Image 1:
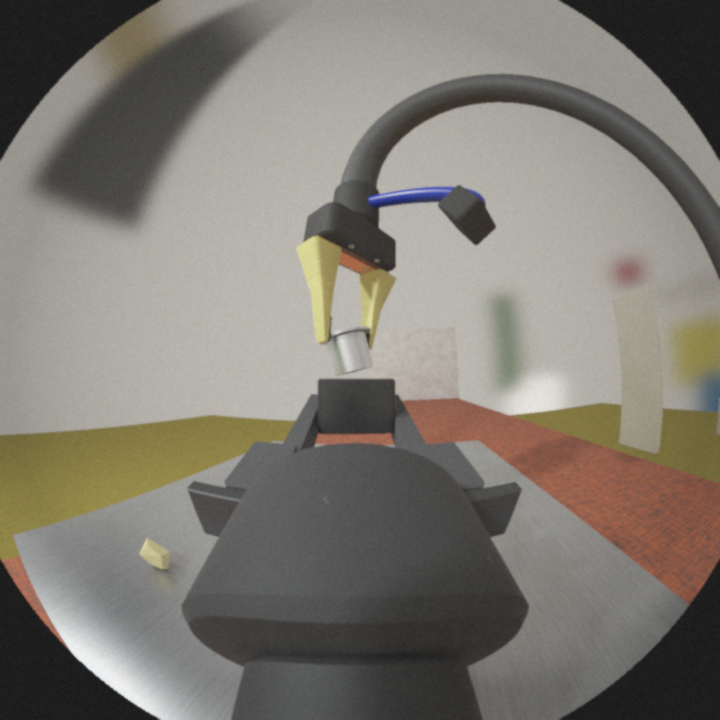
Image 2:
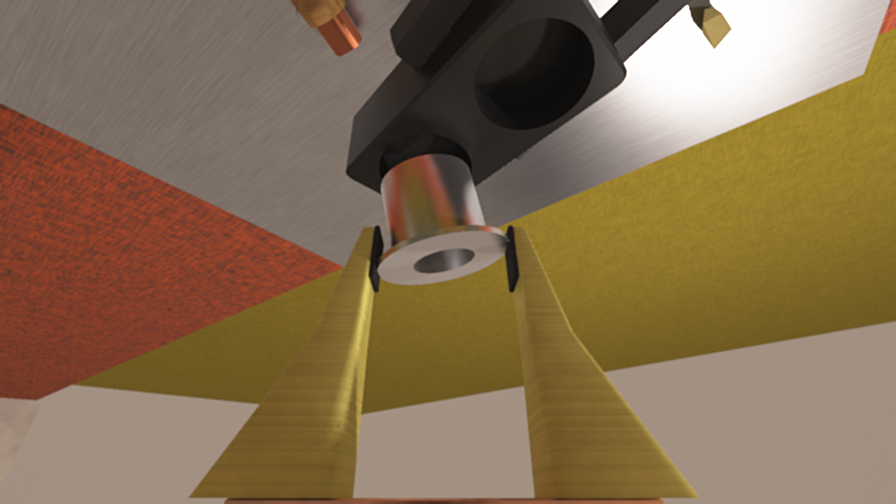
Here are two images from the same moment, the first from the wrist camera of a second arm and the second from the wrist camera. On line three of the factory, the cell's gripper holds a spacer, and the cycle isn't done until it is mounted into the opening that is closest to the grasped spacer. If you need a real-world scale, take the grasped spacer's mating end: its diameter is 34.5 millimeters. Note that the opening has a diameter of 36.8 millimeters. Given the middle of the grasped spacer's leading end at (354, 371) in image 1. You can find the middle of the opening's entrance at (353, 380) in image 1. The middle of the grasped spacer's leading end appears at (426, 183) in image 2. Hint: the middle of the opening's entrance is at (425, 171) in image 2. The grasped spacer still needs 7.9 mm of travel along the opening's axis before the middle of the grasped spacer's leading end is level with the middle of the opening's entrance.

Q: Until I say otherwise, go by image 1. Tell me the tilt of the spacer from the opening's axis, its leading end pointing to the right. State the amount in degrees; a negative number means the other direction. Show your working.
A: Leading end at (354, 371)
30 mm back along its center line: (345, 337)
If it were straight, that would be at (354, 336)
The difference has a component of 8.6 px to the left
At about 1.15 px/mm, that's 8.6 / 1.15 = 7.5 mm
Its rear end leans asin(7.5 / 30) = 14° that way, so its leading end points to the right
Answer: 14

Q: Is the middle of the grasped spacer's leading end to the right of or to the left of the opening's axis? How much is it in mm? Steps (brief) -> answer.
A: Leading end at (354, 371), opening at (353, 380)
Gap along the axis ≈ 7.9 mm
Pushed straight in, it lands at (354, 380)
Its miss has a component of 1.2 px to the right
Scale that way ≈ 1.16 px/mm
Offset = 1.2 / 1.16 = 1.0 mm
Answer: Right, 1.0 mm
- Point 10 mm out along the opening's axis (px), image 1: (353, 368)
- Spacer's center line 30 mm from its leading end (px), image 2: (442, 254)
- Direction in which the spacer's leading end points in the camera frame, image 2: [-0.21, -0.91, 0.35]
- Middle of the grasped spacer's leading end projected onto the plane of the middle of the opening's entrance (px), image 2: (425, 168)

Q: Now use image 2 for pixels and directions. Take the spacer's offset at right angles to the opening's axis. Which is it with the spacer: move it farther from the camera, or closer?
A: Move it farther from the camera, 1.5 mm.

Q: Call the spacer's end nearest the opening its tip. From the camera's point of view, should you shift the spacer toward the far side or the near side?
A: The far side
